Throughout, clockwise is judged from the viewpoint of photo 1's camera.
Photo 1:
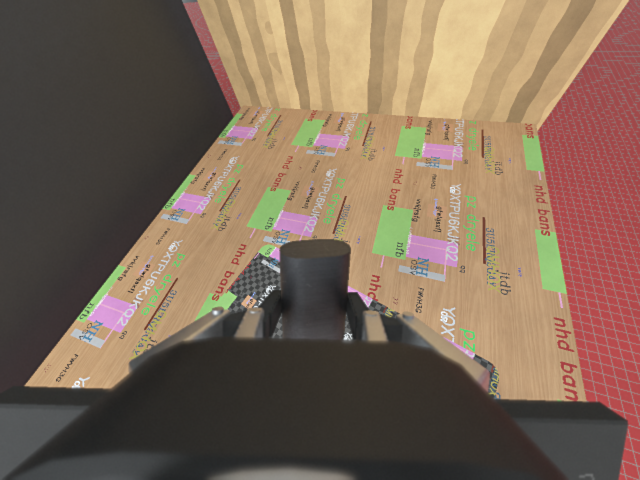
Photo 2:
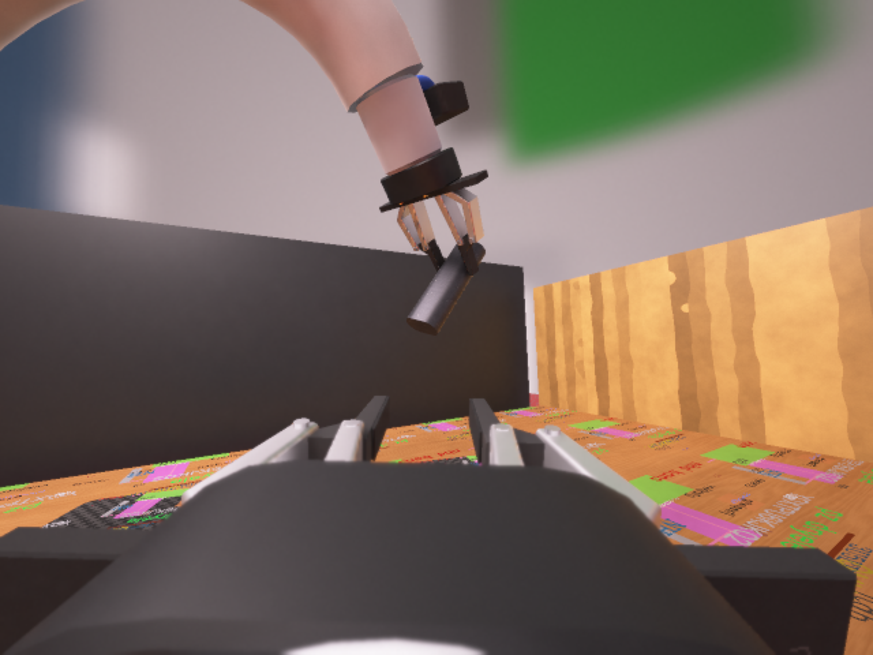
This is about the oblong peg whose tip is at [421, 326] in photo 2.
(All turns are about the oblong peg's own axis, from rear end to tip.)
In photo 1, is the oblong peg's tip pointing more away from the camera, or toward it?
away
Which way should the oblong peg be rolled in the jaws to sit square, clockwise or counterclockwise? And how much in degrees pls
13.9° clockwise
